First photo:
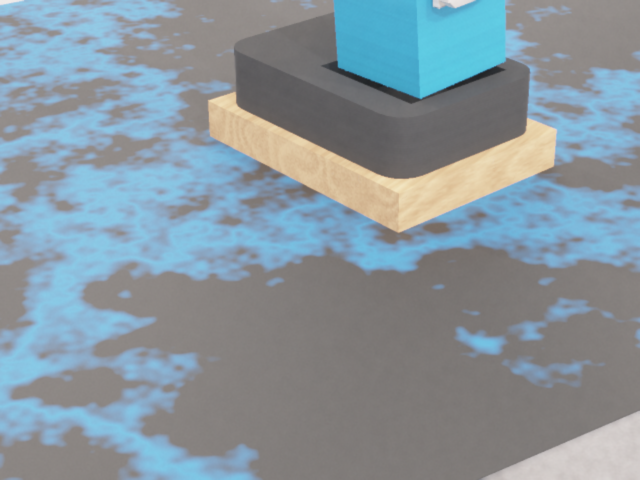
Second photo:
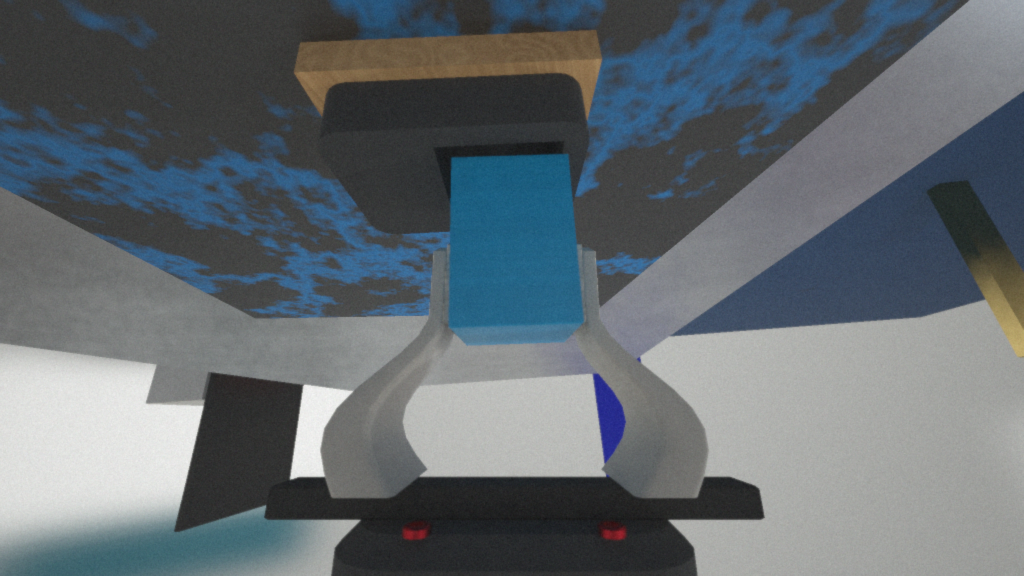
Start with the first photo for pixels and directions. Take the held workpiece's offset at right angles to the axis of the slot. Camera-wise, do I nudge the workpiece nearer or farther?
farther
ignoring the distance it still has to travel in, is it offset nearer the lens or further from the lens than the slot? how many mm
nearer the lens, 1.5 mm
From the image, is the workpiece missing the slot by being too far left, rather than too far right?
No
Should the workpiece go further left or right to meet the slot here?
left
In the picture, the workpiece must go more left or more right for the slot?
More left
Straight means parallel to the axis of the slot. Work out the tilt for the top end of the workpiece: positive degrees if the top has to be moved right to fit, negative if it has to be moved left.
+3°
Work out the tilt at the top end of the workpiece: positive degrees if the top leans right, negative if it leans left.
-3°
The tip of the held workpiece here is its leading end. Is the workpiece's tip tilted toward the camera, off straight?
No.
